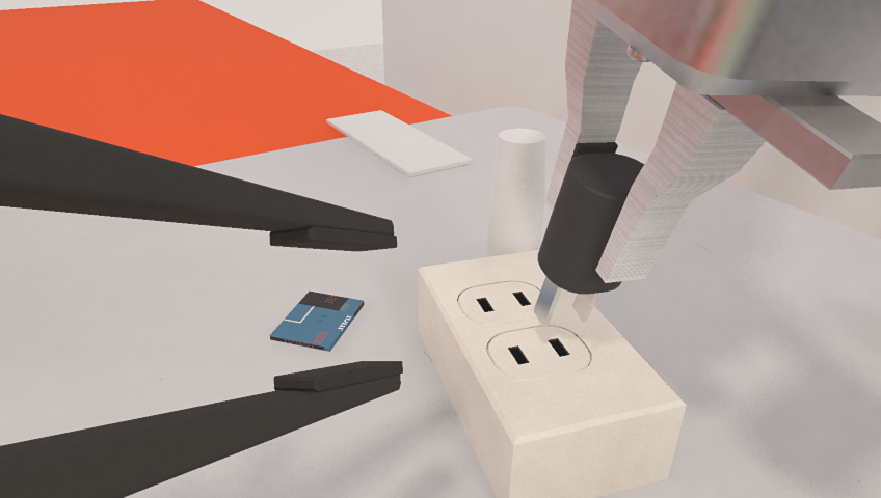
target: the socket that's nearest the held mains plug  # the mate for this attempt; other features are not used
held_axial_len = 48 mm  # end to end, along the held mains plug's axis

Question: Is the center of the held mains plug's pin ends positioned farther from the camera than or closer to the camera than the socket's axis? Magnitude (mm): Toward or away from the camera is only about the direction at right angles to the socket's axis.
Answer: farther, 3 mm
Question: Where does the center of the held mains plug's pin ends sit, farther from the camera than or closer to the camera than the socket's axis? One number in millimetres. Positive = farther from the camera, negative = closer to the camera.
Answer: 3
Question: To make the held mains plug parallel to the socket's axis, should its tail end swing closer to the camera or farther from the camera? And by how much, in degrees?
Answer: farther, 8 degrees
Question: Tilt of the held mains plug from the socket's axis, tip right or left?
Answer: left
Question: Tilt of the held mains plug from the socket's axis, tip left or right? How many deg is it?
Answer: left, 11 degrees
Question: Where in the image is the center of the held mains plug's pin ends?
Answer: (559, 316)
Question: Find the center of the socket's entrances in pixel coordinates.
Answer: (538, 351)
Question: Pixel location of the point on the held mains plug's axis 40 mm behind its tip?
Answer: (606, 202)
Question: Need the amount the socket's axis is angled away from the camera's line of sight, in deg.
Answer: 53 degrees
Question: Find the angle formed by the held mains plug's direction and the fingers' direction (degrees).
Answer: 0 degrees
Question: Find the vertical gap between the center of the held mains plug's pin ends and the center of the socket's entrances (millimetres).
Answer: 11 mm
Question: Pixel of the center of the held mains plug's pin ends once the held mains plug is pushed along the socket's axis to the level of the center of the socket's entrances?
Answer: (556, 348)
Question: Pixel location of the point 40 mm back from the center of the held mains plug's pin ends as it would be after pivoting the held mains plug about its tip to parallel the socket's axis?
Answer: (575, 186)
